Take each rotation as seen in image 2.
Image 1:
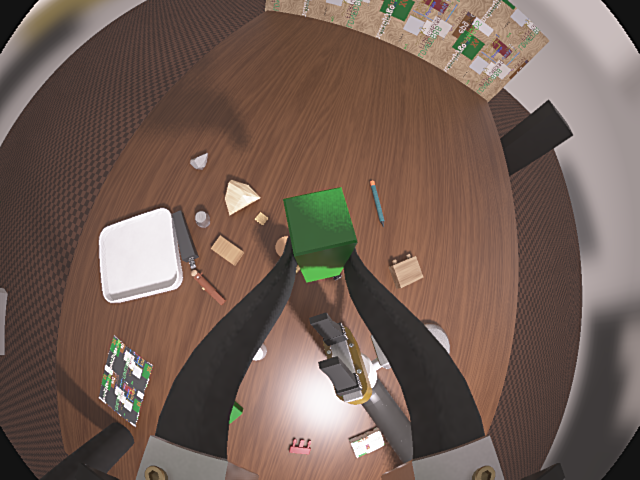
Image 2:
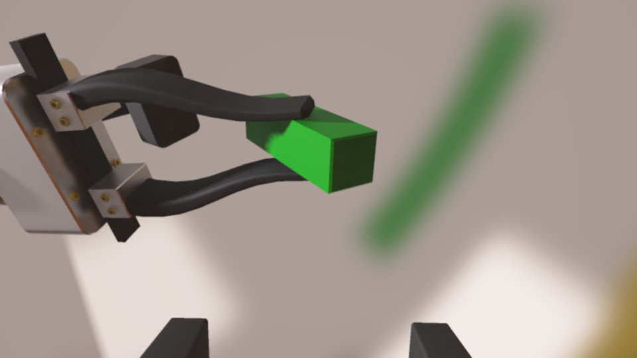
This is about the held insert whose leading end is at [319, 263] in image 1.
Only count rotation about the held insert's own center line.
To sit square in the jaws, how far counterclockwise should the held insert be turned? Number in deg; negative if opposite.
+13
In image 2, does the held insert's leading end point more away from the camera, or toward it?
Toward
